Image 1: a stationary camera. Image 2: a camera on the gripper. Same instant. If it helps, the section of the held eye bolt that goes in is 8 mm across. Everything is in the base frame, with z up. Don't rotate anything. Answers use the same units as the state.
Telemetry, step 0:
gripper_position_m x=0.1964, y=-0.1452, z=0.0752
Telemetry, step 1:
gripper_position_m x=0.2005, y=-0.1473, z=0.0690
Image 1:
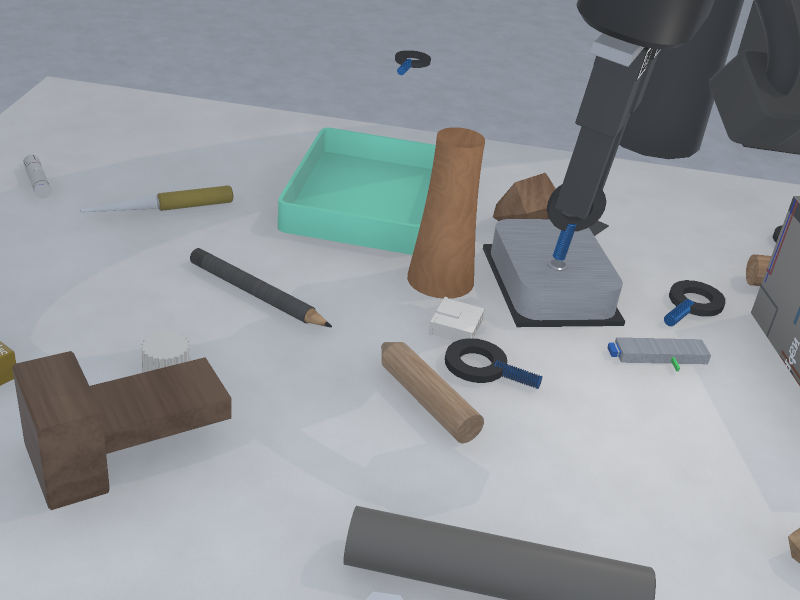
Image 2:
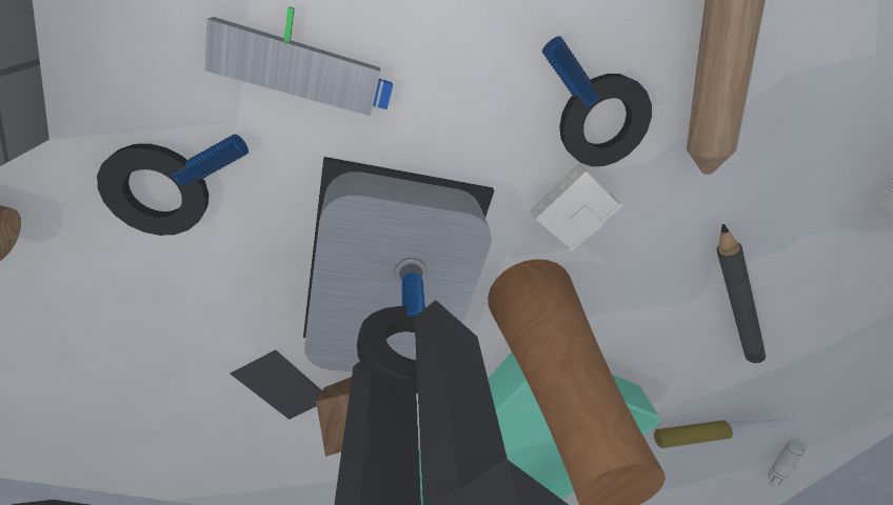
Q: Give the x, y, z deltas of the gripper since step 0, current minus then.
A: x=0.0041, y=-0.0021, z=-0.0062
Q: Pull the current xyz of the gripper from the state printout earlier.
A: x=0.2005, y=-0.1473, z=0.0690
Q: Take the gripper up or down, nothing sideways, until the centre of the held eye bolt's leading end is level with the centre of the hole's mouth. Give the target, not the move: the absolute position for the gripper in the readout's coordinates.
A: x=0.2005, y=-0.1473, z=0.0648
